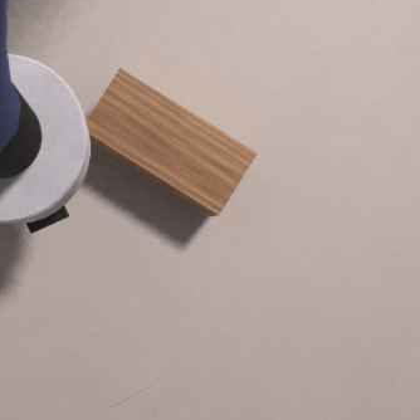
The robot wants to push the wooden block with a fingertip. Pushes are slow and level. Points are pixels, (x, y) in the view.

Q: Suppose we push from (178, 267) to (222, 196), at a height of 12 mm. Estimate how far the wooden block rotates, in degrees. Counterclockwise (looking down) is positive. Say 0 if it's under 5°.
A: 24
